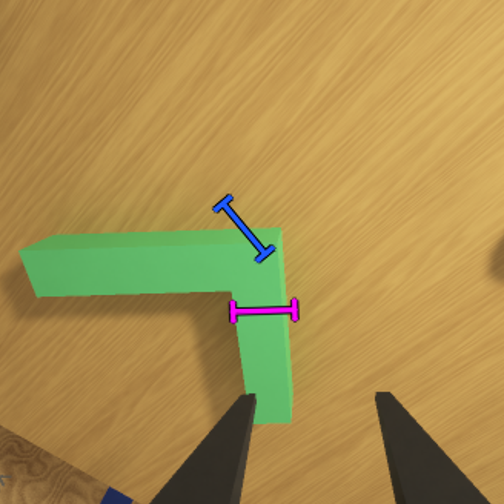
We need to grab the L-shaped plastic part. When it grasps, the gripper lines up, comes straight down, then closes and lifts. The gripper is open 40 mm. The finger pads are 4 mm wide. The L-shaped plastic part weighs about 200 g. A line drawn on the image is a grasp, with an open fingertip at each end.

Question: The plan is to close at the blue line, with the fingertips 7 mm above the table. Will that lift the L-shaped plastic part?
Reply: No.
